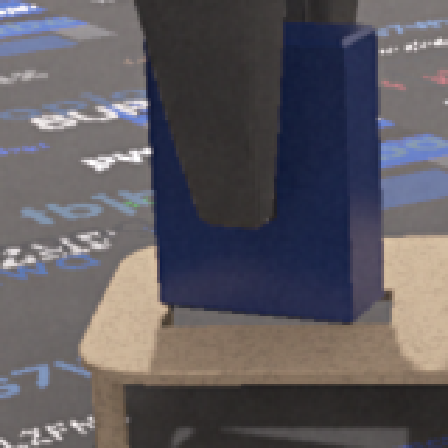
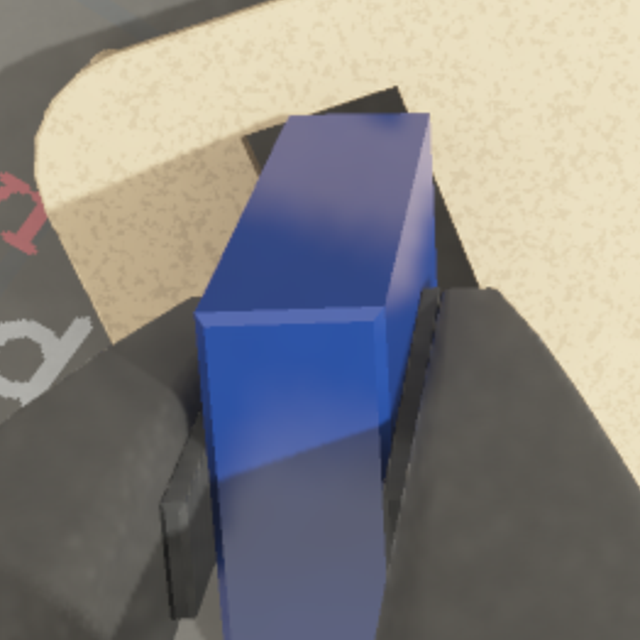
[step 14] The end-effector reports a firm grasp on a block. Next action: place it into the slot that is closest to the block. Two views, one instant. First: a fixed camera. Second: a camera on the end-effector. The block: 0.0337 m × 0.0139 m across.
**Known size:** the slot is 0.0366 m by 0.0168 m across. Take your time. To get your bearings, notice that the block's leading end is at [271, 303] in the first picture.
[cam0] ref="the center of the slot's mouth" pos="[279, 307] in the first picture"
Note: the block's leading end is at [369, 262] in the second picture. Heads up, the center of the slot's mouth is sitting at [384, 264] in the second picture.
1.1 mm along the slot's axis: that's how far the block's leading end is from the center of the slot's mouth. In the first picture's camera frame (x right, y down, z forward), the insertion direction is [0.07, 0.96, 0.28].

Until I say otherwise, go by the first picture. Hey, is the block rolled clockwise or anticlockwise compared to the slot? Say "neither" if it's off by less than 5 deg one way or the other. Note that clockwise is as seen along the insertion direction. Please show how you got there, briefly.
Across its leading end, its midline runs from [181, 294] to [364, 312]
Matched to the slot, that would run from [172, 304] to [370, 302]
So it's rolled about 19° clockwise
Answer: Clockwise

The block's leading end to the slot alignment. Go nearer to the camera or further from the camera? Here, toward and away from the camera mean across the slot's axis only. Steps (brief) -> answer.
The first picture: leading end at [271, 303], slot at [279, 307]
The second picture: leading end at [369, 262], slot at [384, 264]
Let g be the gap along the axis, d the offset away from the first picture's camera, and s the offset to the right in the first picture
s ≈ -1.3 mm
In the first picture it looks 0.7 mm out along the axis: 0.95 g + 0.32 d = 0.7
In the second picture it looks -1.6 mm across the axis (right is positive): 0.78 d + 0.63 s = -1.6
Solving: g = 1.1 mm, d = -1.0 mm
Answer: Further

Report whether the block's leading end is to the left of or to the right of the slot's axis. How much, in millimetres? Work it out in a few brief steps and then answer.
Leading end at [271, 303], slot at [279, 307]
Gap along the axis ≈ 1.1 mm
Pushed straight in, it lands at [271, 310]
Its miss has a component of 8.0 px to the left
Scale that way ≈ 6.17 px/mm
Offset = 8.0 / 6.17 = 1.3 mm
Answer: 1.3 mm left

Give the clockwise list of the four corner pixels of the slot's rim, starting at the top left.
[174, 292], [393, 290], [391, 323], [161, 325]

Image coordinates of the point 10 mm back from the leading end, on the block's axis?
[268, 244]

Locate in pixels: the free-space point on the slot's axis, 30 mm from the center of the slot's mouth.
[271, 128]

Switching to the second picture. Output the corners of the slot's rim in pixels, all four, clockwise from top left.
[239, 137], [397, 84], [519, 382], [373, 432]

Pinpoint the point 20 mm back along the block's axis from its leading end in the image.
[344, 354]

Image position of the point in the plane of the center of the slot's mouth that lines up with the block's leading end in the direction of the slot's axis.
[370, 258]
